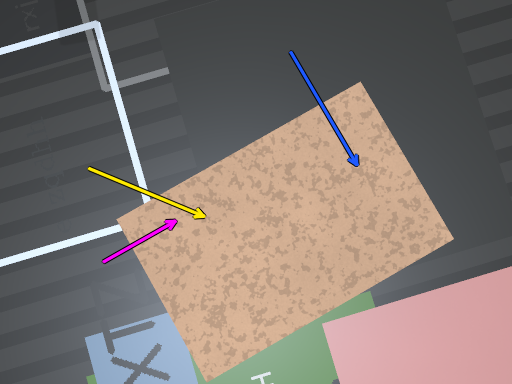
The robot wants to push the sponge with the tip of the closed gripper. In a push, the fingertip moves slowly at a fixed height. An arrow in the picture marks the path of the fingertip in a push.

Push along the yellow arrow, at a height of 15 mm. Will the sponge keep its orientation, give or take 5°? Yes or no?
No

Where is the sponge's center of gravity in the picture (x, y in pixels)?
(283, 229)
